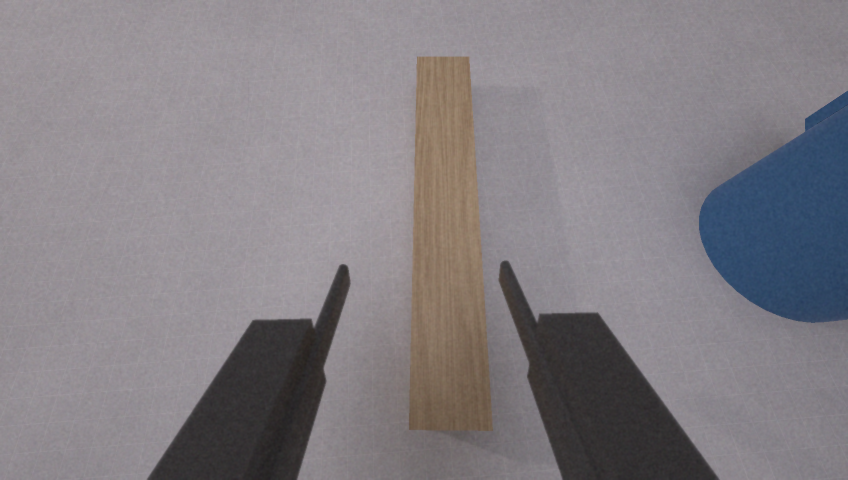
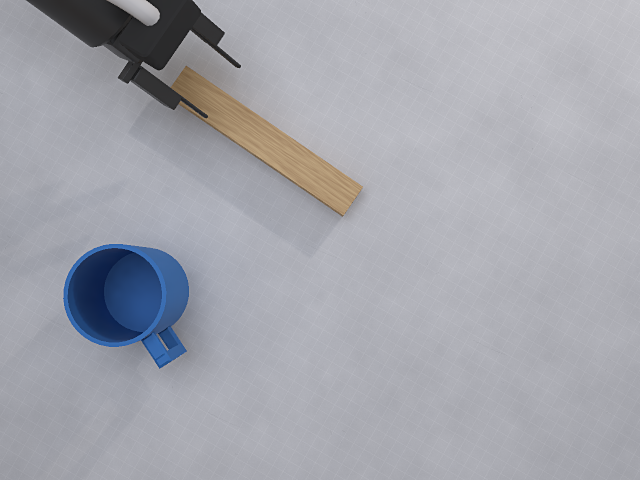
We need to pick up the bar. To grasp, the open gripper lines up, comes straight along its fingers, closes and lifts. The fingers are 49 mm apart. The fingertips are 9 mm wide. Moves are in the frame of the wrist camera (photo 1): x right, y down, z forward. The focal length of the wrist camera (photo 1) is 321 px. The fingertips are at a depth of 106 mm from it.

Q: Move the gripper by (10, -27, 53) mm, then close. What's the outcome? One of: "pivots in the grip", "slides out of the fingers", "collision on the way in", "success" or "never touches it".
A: success

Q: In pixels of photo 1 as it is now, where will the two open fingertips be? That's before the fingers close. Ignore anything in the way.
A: (394, 207) and (493, 205)

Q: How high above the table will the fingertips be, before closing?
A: 19 mm

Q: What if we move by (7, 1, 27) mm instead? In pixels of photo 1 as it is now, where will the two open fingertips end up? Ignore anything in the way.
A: (381, 268) and (499, 265)

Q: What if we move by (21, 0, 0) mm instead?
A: (413, 274) and (562, 270)

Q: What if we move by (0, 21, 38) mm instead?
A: (368, 312) and (478, 309)

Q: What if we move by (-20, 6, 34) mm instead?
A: (321, 278) and (434, 276)

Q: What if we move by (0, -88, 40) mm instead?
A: (370, 69) and (478, 67)

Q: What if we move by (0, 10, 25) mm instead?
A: (364, 292) and (484, 289)

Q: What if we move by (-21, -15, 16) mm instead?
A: (303, 230) and (433, 227)
